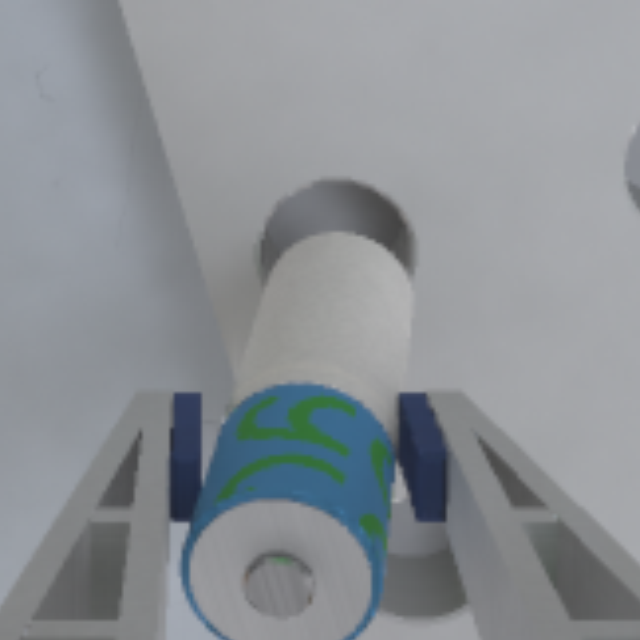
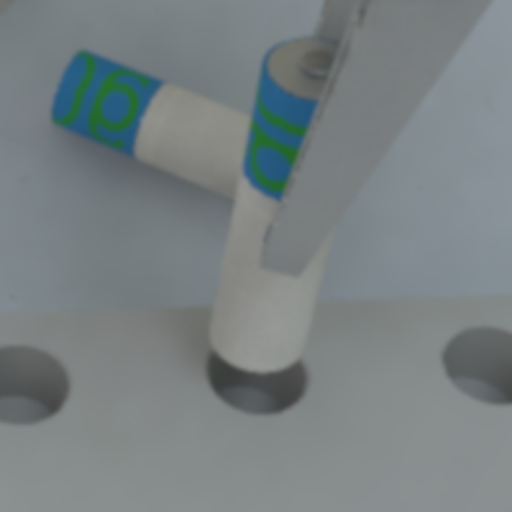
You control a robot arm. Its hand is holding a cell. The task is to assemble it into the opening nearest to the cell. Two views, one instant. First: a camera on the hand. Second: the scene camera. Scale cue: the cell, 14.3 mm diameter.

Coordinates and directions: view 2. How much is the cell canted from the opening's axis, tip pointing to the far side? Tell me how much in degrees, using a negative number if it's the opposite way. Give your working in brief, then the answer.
If it were straight, the cell would be seen about 40° from end-on
It's seen about 45° from end-on
Its rear end leans 45 - 40 = 5° to the far side, so its tip points to the near side
Final answer: -5
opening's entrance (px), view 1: (335,254)
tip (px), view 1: (339,299)
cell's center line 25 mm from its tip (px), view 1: (314,416)
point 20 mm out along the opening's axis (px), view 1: (339,332)
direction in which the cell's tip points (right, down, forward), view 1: [0.16, -0.38, 0.91]
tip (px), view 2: (256,339)
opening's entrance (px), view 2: (257,372)
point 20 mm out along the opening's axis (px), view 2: (281,288)
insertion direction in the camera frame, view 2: [-0.01, 0.54, 0.84]
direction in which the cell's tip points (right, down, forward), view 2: [-0.01, 0.63, 0.78]
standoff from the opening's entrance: 8.1 mm
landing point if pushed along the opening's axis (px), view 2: (247,372)
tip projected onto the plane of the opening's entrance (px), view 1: (337,268)
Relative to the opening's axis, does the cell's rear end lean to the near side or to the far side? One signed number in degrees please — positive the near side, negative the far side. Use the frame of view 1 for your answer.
-1
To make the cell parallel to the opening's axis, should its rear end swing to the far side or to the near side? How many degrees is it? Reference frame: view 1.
1° to the near side
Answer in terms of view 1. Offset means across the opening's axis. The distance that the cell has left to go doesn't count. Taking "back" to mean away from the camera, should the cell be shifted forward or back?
forward
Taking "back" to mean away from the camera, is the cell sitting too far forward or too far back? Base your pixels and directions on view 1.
too far back
